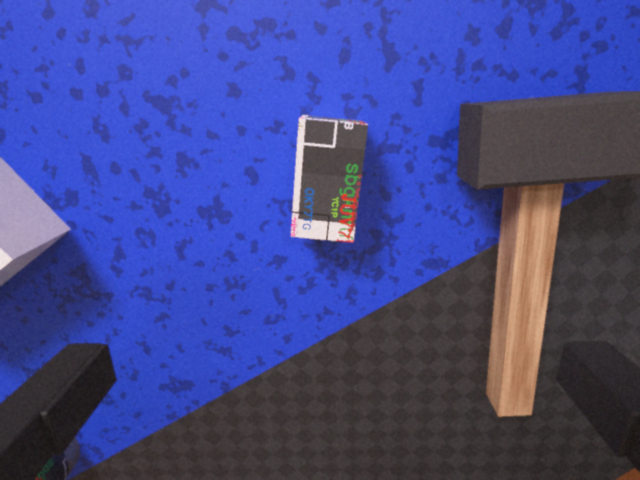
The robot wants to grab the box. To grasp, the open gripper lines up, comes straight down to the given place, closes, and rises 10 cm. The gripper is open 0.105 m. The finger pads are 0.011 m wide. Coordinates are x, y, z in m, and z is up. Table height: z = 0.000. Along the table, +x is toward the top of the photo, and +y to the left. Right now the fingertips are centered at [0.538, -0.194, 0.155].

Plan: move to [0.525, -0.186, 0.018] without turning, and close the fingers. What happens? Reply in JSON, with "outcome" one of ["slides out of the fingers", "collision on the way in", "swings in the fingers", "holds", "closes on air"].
{"outcome": "holds"}

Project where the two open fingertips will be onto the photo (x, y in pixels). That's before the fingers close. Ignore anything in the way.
[227, 228] and [408, 226]
